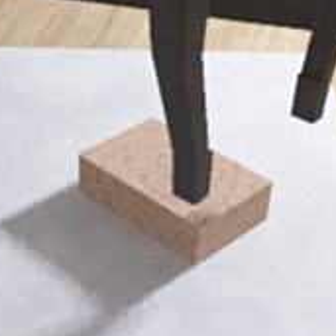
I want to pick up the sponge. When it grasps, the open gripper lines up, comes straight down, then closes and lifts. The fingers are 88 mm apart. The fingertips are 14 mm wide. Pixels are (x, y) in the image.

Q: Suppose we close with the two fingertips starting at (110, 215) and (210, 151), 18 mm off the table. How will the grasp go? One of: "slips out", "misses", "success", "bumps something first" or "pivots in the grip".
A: success
